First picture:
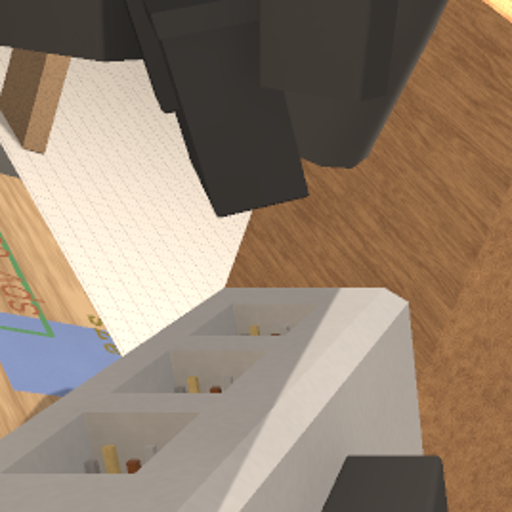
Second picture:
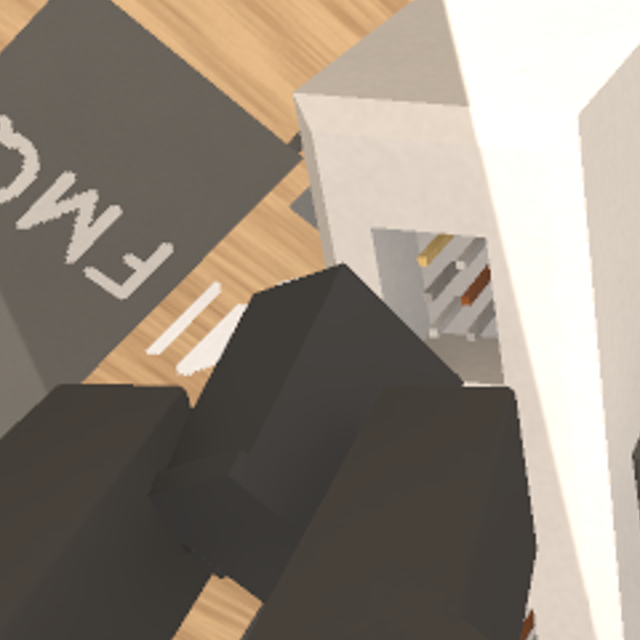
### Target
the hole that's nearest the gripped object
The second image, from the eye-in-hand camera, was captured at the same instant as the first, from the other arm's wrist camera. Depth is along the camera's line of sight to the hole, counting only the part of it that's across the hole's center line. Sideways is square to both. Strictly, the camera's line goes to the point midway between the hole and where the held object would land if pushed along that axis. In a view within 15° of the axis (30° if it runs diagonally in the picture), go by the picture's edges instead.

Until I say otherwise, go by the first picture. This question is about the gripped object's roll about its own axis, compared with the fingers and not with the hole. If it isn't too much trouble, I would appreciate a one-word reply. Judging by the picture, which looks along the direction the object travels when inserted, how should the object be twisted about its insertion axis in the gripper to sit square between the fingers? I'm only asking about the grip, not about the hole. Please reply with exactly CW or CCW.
CW
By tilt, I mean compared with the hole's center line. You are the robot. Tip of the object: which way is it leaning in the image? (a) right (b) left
a
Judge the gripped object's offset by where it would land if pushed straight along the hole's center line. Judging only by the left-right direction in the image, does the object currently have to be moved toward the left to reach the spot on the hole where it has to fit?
Yes
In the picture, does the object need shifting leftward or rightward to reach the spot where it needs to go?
It needs shifting leftward.
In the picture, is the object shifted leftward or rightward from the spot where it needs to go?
It's shifted rightward.
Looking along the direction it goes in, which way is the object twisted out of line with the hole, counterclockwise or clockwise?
It's twisted 27° counterclockwise out of line.
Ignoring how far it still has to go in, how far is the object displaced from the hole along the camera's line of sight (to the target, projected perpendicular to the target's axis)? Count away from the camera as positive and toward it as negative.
+3.9 mm
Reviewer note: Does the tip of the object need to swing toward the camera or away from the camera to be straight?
The tip needs to swing 19° toward the camera.
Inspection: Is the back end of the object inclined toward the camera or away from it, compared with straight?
The back end is inclined 19° toward the camera.
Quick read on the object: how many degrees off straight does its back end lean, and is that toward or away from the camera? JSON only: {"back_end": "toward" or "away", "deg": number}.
{"back_end": "toward", "deg": 19}
